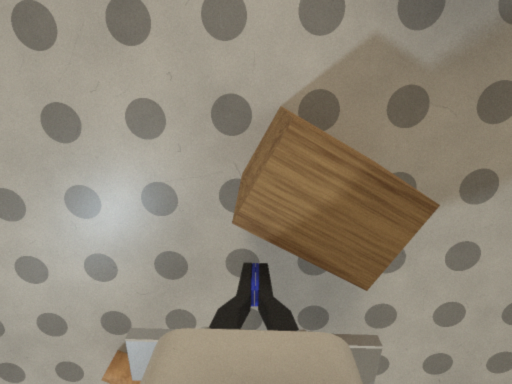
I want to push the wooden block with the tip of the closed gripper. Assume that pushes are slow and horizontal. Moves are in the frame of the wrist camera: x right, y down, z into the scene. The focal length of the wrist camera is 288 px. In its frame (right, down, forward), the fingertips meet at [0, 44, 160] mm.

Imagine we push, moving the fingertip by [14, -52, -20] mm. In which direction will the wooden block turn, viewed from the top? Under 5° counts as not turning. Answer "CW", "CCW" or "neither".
CW
